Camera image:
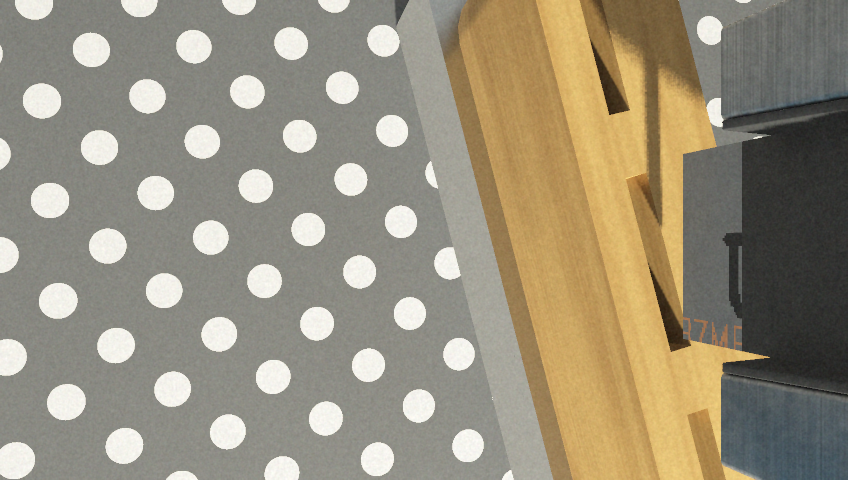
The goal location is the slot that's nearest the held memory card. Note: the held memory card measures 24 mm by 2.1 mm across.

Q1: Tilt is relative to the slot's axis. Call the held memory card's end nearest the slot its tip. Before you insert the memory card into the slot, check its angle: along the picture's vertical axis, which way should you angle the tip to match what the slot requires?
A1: Down

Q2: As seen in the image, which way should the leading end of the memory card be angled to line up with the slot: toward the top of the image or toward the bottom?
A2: bottom

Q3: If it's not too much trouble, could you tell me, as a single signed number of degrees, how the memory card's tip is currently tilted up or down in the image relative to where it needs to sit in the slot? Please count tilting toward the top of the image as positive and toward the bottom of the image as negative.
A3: +3°

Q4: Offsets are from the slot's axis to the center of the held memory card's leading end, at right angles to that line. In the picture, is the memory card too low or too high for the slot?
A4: It's too high in the picture.

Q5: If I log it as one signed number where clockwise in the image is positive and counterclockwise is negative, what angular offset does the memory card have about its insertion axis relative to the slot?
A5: 14°
